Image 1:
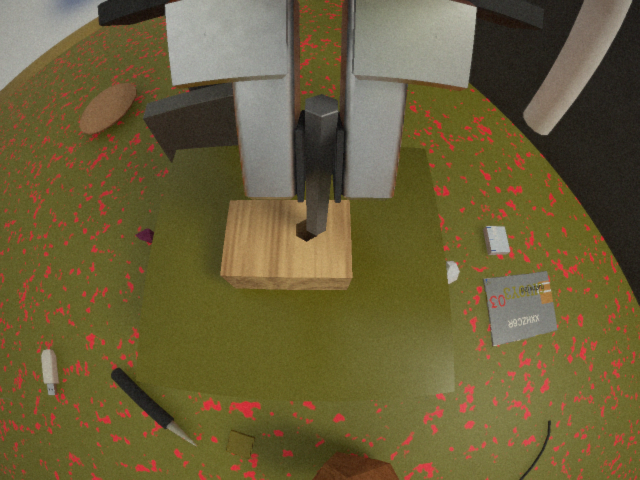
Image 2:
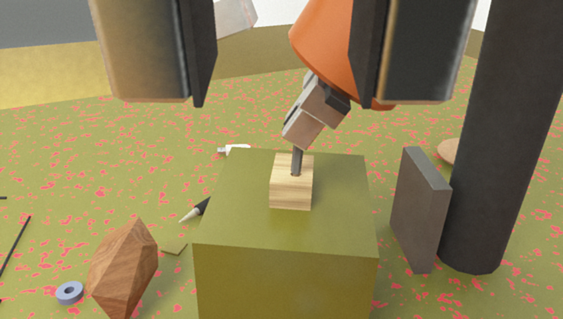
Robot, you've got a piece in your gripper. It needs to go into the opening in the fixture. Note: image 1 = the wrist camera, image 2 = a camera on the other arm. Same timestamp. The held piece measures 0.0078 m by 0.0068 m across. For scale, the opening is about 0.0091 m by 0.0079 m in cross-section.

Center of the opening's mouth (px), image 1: (306, 230)
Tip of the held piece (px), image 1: (316, 226)
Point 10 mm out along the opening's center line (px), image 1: (305, 218)
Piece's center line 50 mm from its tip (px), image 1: (321, 119)
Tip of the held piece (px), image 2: (295, 171)
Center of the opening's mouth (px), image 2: (295, 173)
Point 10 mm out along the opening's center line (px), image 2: (296, 162)
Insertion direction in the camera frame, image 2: [-0.03, 0.87, 0.50]
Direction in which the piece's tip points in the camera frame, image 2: [-0.09, 0.85, 0.52]
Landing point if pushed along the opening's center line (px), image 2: (295, 176)
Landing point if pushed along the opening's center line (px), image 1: (316, 230)

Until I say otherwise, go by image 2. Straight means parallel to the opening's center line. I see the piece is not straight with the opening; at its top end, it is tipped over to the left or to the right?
It is tipped to the right.

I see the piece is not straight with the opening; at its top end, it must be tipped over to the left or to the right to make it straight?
It must be tipped to the left.

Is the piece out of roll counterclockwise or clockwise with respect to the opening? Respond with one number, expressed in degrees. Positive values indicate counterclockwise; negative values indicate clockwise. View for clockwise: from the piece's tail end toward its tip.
0.0

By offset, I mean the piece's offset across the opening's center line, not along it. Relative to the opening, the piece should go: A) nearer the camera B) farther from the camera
B

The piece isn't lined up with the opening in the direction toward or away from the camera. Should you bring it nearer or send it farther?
Farther
